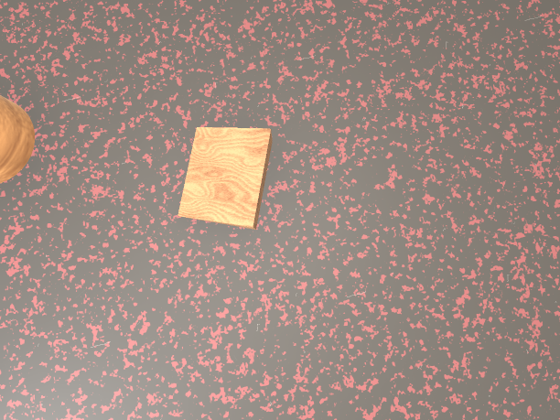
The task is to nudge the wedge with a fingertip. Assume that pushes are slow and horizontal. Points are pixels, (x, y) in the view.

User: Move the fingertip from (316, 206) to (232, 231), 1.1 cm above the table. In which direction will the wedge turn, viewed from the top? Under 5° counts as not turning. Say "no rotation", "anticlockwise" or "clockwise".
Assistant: clockwise
